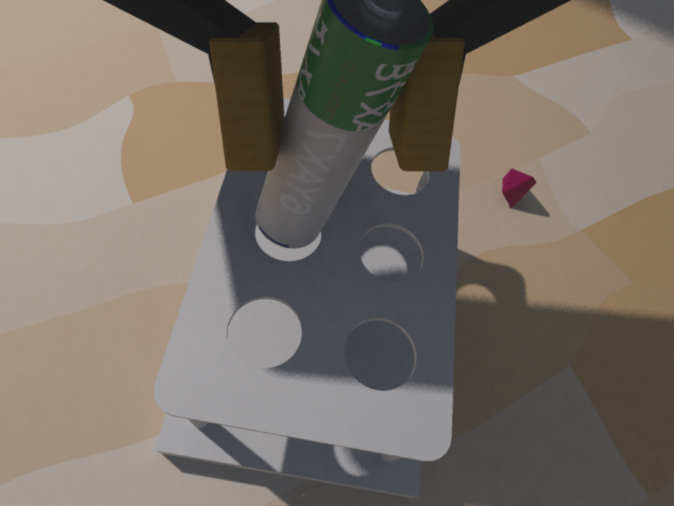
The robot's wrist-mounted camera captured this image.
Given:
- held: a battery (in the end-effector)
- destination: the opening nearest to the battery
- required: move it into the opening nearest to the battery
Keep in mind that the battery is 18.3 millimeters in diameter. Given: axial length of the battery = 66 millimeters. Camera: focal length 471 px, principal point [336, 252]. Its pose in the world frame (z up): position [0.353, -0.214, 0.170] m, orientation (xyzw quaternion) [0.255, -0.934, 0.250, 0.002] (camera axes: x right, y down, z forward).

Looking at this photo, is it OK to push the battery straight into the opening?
No. Swing the battery's tail end 11 deg to the left, pivoting on its bottom. Then guide it straight in.

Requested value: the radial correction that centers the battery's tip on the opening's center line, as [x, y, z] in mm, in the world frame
[-0.2, -0.2, 0.0]

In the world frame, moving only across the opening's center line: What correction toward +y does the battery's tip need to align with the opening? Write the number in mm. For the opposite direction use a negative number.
-0.2

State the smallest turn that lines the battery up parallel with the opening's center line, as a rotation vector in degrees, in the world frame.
[-5, 9, 0]
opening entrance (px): [288, 231]
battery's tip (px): [288, 219]
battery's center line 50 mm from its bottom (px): [350, 79]
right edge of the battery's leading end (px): [320, 225]
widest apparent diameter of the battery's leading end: 68 px
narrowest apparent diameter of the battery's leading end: 55 px
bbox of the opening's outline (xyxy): [255, 203, 321, 260]
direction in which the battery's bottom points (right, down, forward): [-0.31, 0.45, 0.84]
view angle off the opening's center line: 30 deg
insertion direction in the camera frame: [-0.13, 0.47, 0.88]
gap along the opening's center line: 6.5 mm
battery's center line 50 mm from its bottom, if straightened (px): [300, 71]
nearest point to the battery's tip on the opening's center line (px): [289, 219]
